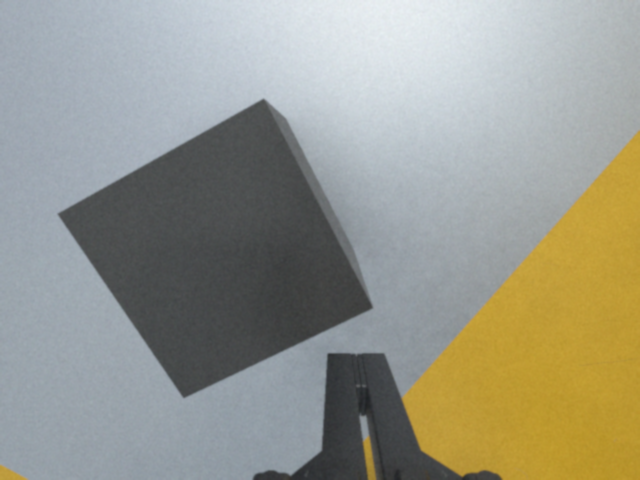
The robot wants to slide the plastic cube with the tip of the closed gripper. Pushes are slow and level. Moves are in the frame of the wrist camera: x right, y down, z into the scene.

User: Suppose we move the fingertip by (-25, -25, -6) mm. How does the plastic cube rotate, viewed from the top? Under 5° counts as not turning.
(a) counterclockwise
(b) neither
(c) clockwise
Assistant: b

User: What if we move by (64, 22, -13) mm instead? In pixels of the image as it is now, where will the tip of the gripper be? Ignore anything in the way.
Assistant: (579, 458)

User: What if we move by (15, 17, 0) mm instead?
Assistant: (401, 419)

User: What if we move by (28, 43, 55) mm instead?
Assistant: (404, 418)

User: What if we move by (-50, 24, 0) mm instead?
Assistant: (203, 441)

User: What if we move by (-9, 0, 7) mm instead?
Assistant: (327, 360)

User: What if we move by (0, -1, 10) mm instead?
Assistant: (353, 354)
